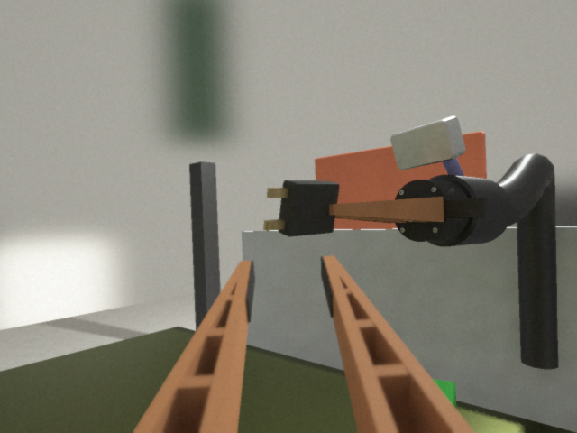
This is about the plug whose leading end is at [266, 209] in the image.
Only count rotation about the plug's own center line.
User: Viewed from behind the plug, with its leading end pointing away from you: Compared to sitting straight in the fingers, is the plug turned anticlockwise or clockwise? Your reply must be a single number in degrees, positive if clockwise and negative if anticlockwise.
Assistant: -15

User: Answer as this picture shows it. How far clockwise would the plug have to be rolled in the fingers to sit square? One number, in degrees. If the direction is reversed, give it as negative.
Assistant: -15
